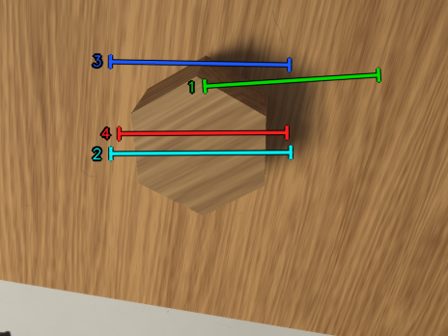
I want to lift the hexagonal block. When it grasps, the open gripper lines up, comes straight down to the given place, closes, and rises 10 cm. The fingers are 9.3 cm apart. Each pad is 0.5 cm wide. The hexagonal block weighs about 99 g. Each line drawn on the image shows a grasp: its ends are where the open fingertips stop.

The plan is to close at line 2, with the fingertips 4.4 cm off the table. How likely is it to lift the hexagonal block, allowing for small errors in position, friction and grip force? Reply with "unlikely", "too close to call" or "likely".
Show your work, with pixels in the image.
Open fingertips: (110, 153) and (290, 152)
Way in: clear.
Between the pads: nothing. They close 0.3 cm short of it.
Answer: unlikely
